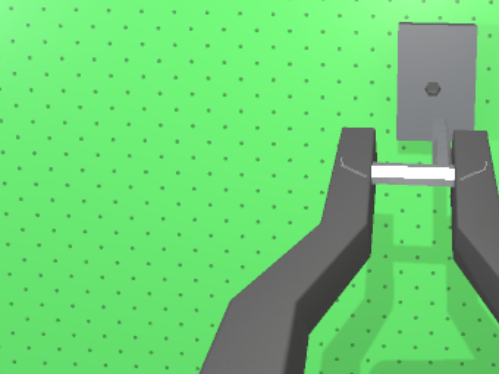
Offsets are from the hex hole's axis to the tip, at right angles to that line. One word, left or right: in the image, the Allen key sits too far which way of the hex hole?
right
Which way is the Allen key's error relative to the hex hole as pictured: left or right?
Right
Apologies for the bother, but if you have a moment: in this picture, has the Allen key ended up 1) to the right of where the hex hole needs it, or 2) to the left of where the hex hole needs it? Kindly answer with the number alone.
1
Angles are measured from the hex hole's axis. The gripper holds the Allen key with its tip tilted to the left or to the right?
The tip is tilted to the right.
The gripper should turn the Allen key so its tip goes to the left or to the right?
So the tip goes to the left.
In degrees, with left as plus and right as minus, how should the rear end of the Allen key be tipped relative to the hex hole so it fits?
-2°
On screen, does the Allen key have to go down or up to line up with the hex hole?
Up
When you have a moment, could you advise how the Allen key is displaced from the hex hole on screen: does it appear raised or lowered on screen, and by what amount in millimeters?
Lowered, 9 mm
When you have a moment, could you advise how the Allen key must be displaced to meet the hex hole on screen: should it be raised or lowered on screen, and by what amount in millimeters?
Raised, 9 mm
